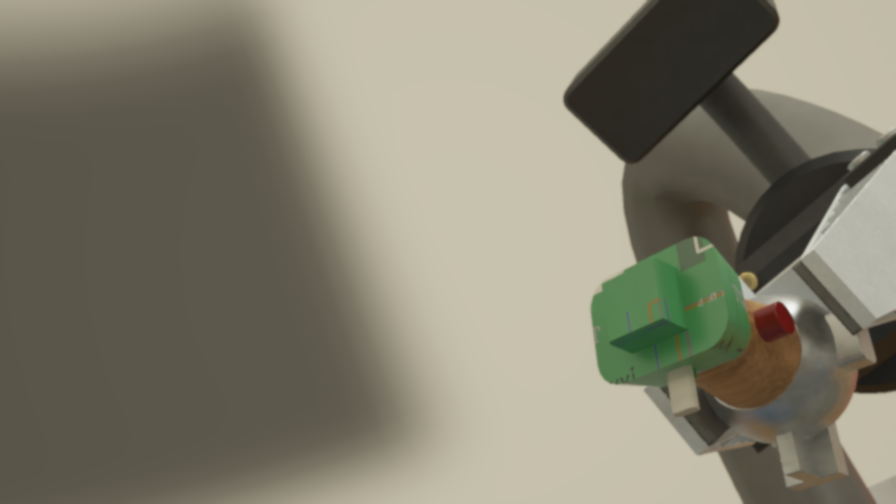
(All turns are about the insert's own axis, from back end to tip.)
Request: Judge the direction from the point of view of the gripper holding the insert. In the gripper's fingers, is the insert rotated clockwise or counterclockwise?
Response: counterclockwise
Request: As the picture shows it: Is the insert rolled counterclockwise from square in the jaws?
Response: no
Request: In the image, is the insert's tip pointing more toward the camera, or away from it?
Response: toward
